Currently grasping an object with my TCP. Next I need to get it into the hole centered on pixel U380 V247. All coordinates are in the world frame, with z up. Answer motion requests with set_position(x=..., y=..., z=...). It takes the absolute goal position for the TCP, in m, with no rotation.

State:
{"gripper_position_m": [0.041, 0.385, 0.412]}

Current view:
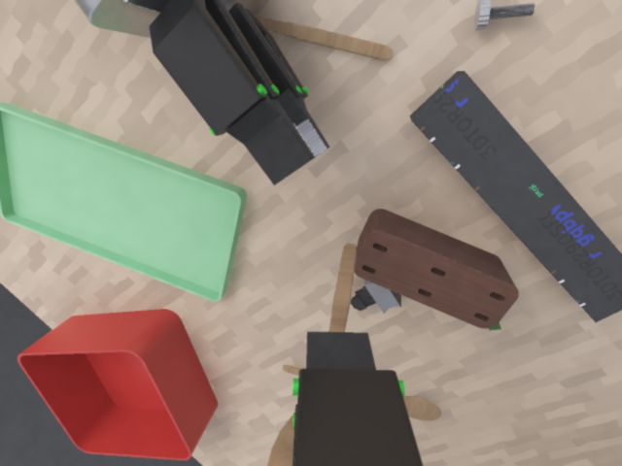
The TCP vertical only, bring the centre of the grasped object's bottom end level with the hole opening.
set_position(x=0.041, y=0.385, z=0.401)
